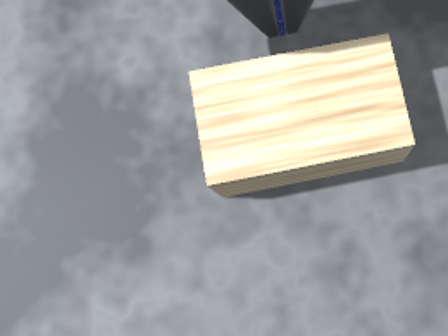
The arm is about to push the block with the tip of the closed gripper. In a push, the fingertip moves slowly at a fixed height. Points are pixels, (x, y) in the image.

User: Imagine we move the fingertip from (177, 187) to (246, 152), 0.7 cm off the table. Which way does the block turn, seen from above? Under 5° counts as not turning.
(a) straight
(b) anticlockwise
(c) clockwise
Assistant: a
